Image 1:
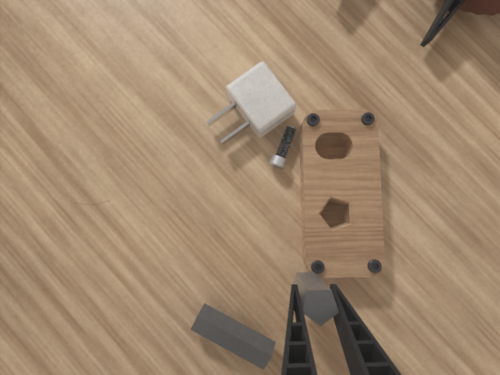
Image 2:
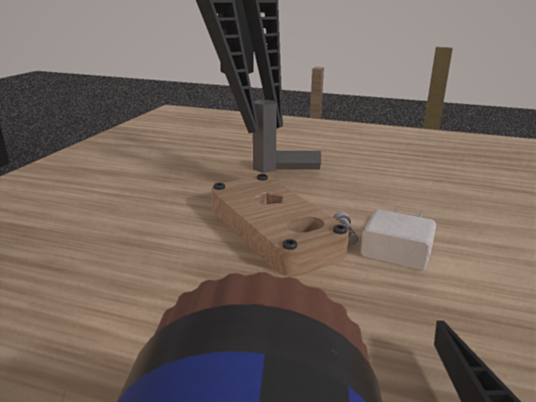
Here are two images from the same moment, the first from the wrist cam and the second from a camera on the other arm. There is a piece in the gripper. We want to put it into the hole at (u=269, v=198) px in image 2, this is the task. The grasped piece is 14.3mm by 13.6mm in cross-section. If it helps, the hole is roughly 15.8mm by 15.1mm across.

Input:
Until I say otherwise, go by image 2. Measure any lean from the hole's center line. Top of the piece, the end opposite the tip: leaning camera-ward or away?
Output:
Away

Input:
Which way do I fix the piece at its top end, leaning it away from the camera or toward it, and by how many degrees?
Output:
Toward the camera, 2°

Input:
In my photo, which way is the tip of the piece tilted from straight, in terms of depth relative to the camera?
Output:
Toward the camera

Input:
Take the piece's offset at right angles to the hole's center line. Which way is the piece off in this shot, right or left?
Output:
It's off to the left.

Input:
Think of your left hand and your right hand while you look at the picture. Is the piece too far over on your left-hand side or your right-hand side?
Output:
It's too far over on the left-hand side.

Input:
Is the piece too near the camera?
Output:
No

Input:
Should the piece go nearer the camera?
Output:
Yes

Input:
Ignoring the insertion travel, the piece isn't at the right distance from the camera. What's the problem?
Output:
It's too far from the camera.

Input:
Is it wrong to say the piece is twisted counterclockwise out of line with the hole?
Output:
No

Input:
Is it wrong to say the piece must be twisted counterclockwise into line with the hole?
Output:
Yes
